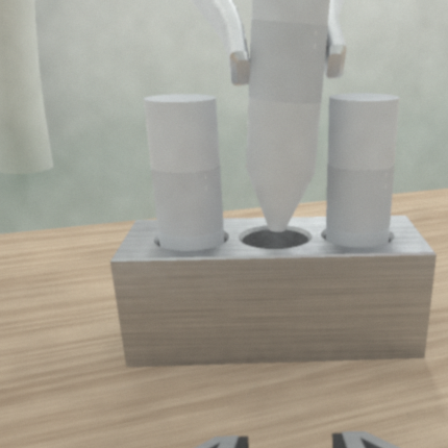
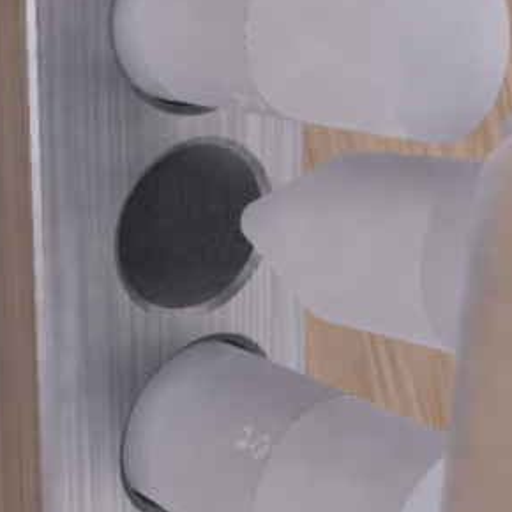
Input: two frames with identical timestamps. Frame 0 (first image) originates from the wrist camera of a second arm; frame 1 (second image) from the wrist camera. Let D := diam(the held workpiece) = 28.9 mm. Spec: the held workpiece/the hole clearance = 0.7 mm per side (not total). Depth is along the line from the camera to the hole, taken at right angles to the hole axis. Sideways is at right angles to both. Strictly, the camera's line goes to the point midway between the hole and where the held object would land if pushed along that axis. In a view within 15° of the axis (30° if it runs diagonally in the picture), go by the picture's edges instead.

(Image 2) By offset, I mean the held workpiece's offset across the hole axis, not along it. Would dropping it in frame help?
Yes
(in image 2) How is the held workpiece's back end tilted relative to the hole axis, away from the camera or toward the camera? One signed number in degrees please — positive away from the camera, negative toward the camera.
-1.8
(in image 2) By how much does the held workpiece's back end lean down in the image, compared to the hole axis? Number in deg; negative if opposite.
-3.9
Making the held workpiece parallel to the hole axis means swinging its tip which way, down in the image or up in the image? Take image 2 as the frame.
Up
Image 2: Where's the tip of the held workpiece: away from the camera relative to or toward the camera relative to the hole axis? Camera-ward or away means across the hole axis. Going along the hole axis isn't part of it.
Away
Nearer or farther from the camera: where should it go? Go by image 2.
nearer
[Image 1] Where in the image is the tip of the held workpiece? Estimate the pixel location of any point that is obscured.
(276, 229)
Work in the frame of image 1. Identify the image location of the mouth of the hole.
(275, 236)
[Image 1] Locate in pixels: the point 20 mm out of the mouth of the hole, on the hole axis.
(274, 192)
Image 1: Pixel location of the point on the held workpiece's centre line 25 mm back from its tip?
(280, 172)
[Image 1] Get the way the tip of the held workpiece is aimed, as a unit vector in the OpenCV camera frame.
[-0.08, 0.89, 0.44]
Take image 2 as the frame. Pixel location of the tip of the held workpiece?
(256, 220)
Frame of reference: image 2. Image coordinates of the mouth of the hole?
(200, 227)
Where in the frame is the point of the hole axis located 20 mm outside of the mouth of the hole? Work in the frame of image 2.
(271, 248)
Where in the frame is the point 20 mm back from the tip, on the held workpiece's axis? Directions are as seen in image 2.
(330, 231)
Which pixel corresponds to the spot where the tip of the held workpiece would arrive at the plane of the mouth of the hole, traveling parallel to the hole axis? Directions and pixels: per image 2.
(236, 214)
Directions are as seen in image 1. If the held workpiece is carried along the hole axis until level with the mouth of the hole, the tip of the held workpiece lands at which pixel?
(277, 242)
